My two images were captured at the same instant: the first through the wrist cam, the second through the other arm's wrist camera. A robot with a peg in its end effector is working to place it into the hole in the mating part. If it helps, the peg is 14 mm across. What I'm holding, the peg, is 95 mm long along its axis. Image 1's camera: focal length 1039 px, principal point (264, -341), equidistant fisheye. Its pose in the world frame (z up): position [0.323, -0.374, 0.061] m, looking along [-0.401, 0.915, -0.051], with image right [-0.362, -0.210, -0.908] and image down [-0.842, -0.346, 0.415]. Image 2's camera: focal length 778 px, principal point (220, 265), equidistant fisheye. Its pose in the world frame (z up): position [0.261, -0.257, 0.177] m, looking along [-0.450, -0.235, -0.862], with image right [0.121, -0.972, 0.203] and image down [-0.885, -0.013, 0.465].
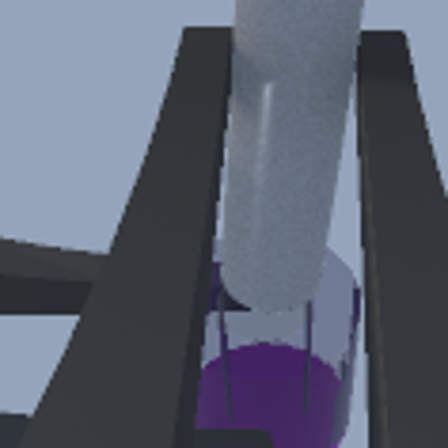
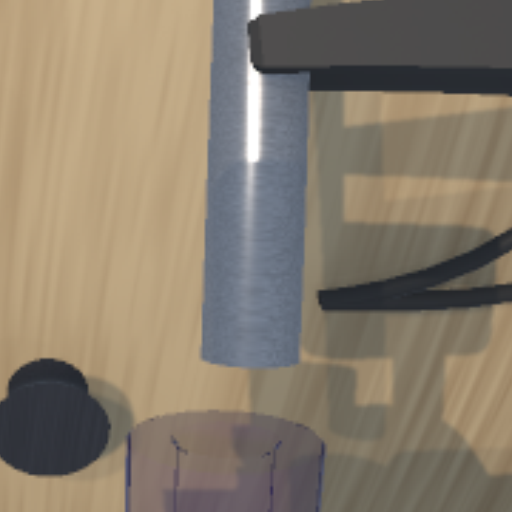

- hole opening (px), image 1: (265, 299)
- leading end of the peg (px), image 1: (271, 272)
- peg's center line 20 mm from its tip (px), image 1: (280, 184)
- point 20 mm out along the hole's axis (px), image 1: (263, 221)
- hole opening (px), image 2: (226, 438)
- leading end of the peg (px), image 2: (250, 359)
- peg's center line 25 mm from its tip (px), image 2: (256, 182)
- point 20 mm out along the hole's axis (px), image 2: (232, 301)
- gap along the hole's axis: 0.0116 m
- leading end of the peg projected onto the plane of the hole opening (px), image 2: (246, 436)
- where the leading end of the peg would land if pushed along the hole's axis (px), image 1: (271, 315)
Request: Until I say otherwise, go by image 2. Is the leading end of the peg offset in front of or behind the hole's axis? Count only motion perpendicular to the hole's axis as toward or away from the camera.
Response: behind
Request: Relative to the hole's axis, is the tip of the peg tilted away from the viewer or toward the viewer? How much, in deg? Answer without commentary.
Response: 3.9 deg toward
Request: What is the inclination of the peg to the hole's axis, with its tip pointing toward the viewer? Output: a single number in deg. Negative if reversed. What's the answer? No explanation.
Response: 3.9
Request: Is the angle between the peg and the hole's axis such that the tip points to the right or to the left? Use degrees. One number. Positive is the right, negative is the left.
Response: 0.4
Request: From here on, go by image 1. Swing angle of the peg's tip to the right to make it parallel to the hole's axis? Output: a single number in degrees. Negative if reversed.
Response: 3.9
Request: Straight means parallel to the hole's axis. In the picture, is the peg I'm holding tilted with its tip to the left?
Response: Yes
